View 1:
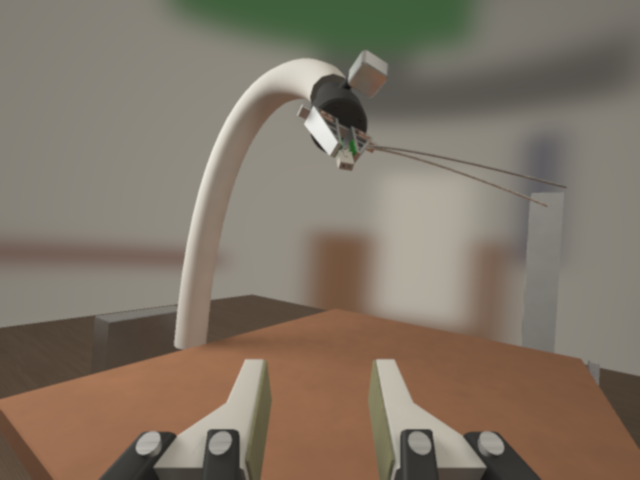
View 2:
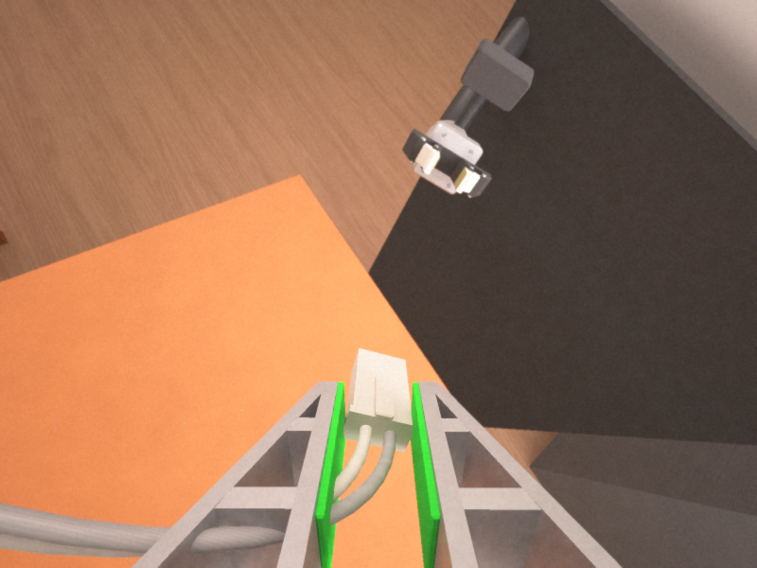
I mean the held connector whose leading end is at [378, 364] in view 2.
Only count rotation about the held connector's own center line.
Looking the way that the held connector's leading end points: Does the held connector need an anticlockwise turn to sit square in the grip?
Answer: Yes

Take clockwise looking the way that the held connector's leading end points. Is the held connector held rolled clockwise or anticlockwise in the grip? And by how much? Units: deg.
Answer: 17° clockwise

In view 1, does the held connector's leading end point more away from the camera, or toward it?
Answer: Toward
